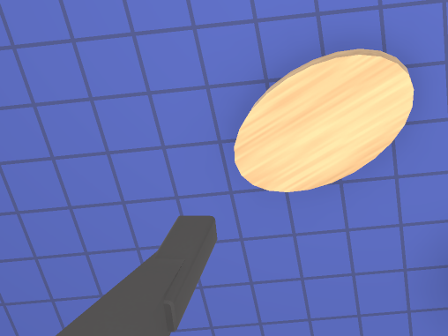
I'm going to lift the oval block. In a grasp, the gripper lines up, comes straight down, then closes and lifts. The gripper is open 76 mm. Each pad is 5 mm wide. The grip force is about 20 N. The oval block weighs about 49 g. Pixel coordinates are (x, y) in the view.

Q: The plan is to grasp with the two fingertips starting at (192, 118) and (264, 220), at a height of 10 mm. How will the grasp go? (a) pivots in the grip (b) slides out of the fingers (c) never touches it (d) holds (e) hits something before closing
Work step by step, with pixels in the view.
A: Way in: clear.
Between the pads: nothing. They close 4 mm to the side of it.
Answer: c
